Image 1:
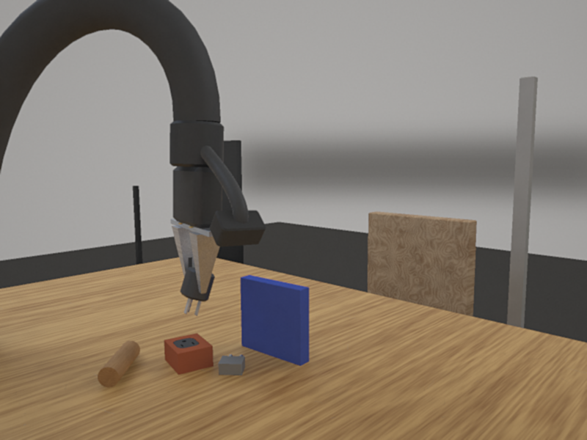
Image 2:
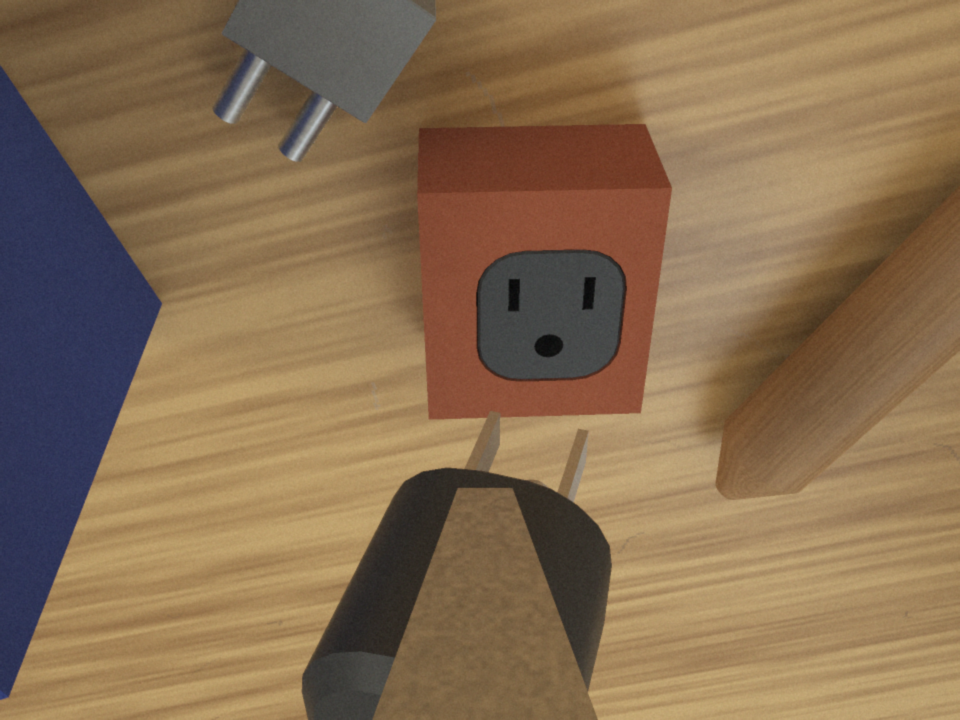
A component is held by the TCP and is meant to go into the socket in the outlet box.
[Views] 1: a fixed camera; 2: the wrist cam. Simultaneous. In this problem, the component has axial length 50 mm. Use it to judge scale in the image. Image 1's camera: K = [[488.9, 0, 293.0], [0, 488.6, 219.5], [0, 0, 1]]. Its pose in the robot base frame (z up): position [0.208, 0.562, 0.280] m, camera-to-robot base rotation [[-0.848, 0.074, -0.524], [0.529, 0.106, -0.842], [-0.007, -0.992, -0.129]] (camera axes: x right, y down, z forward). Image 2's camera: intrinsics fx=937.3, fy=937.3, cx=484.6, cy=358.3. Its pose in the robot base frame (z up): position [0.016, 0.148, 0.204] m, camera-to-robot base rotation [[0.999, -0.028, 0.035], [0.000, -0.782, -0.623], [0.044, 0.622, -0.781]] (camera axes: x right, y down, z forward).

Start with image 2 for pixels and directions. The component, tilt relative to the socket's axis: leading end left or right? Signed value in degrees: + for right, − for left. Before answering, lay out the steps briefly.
Leading end at (537, 460)
10 mm back along its center line: (519, 510)
If it were straight, that would be at (543, 512)
The difference has a component of 23.9 px left
At about 7.28 px/mm, that's 23.9 / 7.28 = 3.3 mm
Its rear end leans asin(3.3 / 10) = 19° that way, so its leading end points right
Answer: 19
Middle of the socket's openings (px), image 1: (186, 342)
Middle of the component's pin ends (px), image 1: (188, 313)
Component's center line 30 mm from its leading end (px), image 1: (196, 287)
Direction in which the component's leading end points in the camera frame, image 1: [-0.27, 0.96, -0.06]
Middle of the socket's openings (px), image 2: (550, 319)
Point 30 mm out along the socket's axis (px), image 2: (570, 438)
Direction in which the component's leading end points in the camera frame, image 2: [0.29, -0.60, 0.74]
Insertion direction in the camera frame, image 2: [-0.04, -0.62, 0.78]
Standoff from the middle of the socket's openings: 33.0 mm
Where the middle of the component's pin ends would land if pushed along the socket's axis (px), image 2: (520, 325)
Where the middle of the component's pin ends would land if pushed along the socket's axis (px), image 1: (189, 341)
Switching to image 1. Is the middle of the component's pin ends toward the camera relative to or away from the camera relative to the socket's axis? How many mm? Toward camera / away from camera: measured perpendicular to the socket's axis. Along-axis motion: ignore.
Away, 2.9 mm
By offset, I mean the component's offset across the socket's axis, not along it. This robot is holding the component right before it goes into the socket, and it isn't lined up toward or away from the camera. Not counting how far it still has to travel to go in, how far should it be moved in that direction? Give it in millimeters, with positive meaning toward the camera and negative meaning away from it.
+2.9 mm
